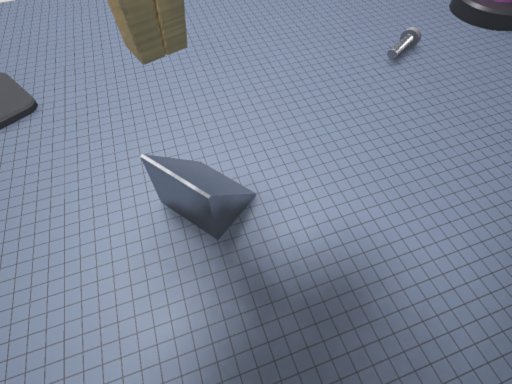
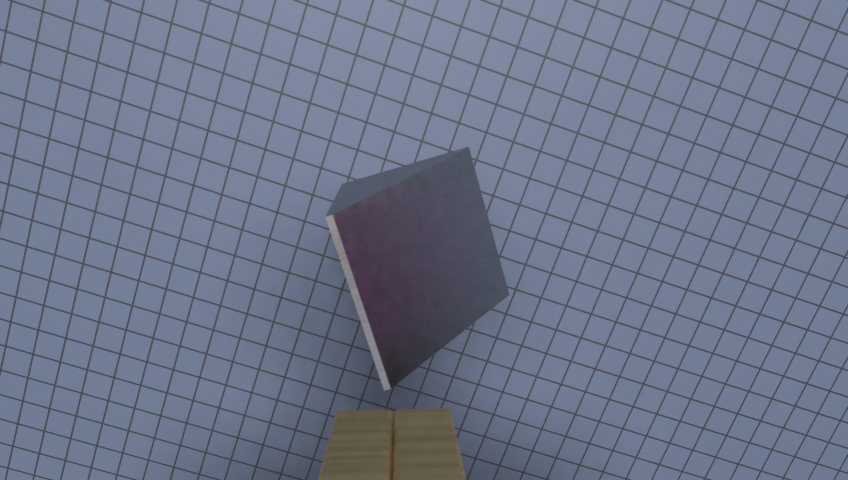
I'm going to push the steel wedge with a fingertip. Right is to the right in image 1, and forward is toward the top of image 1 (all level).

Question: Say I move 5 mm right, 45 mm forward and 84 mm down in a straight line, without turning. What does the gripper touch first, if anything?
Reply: Nothing
